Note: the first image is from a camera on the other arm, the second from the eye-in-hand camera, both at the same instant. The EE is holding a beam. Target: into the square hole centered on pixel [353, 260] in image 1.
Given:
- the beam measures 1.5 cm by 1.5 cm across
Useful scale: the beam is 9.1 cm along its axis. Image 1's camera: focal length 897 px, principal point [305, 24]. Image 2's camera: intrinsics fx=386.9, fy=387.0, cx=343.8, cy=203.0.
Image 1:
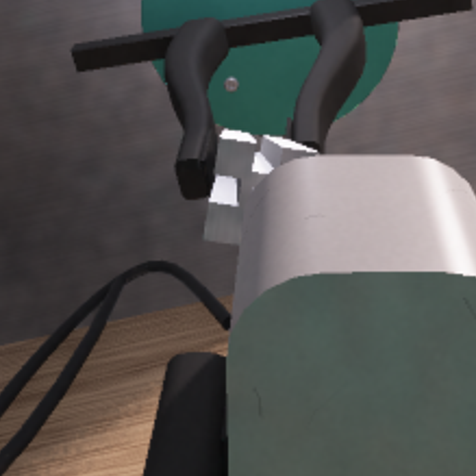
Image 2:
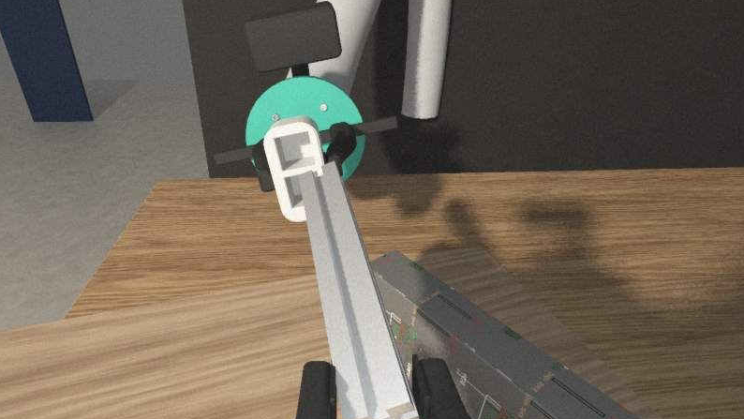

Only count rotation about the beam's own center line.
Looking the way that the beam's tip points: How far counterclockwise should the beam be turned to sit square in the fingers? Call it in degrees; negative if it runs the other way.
-18

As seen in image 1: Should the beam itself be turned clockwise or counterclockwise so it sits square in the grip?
counterclockwise

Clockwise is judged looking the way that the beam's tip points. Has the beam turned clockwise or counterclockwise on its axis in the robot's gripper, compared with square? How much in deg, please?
counterclockwise, 18°
